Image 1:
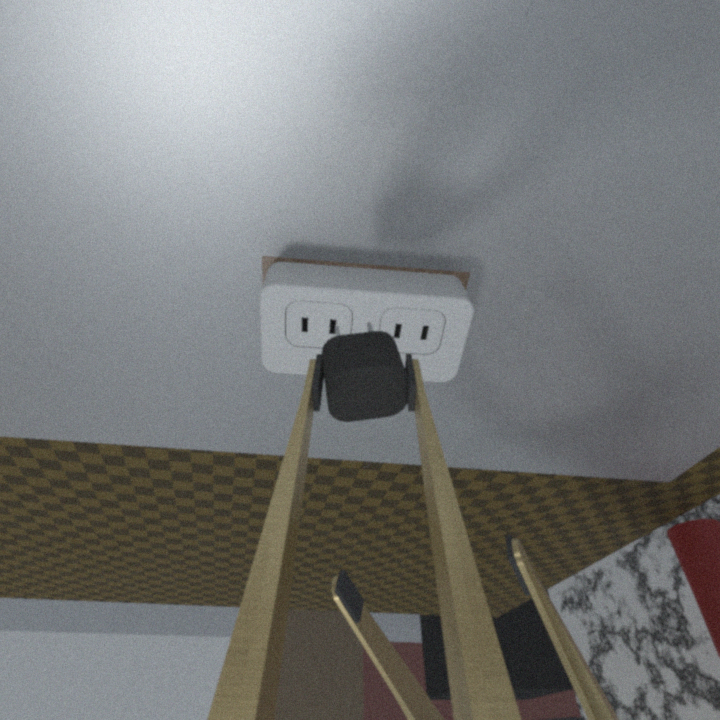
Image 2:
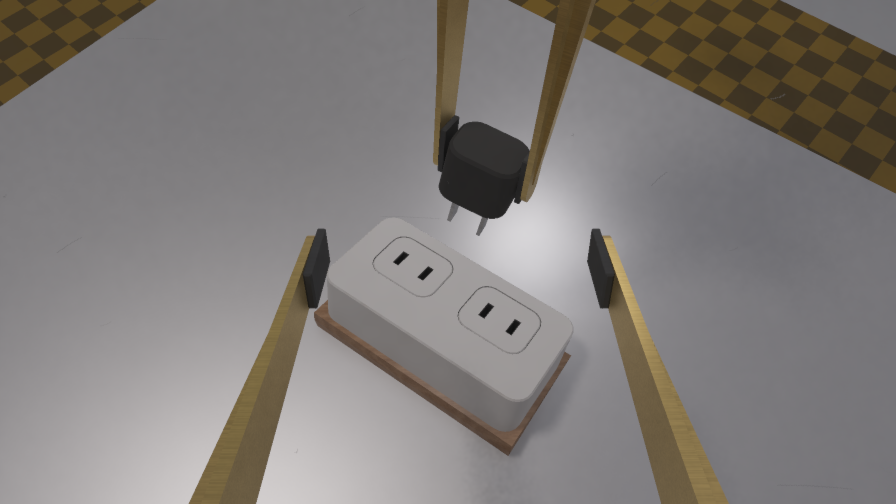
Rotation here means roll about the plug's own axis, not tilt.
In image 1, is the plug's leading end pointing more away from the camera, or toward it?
Away
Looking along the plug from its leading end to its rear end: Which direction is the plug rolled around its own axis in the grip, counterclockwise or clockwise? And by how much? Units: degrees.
3° clockwise
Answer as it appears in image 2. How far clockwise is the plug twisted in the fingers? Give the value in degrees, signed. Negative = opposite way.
-3
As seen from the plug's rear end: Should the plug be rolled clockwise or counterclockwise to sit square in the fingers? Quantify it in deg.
3° clockwise
